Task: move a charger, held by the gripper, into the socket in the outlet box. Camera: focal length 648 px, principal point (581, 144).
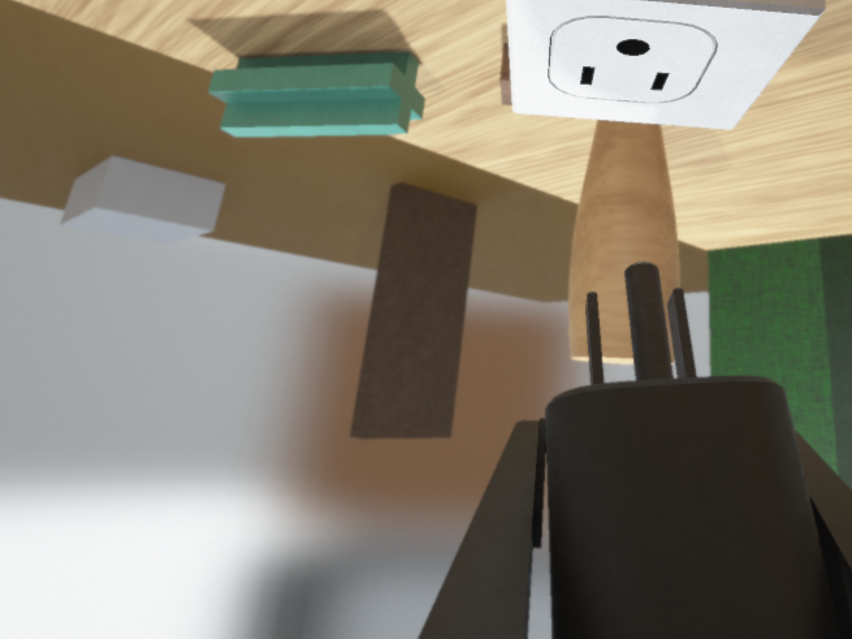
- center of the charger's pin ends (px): (636, 283)
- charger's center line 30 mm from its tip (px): (664, 524)
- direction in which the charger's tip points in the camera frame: [-0.06, -0.83, 0.55]
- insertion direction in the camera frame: [0.05, -0.93, 0.36]
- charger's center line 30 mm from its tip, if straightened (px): (631, 521)
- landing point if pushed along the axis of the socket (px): (641, 60)
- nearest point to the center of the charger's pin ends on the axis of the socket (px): (621, 285)
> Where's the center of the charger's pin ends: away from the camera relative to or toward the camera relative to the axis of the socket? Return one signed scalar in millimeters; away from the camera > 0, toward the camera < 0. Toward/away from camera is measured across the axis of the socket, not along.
-2
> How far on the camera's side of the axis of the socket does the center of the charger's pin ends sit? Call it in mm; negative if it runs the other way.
2
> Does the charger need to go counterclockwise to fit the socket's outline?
No
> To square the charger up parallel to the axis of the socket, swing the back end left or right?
left
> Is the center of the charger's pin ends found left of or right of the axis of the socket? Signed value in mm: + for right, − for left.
2
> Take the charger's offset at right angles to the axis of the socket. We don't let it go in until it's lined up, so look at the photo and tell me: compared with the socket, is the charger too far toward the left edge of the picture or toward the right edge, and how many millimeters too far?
Toward the right edge, 2 mm
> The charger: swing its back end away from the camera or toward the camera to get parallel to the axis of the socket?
away
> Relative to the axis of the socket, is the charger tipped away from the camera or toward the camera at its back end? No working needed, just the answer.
toward
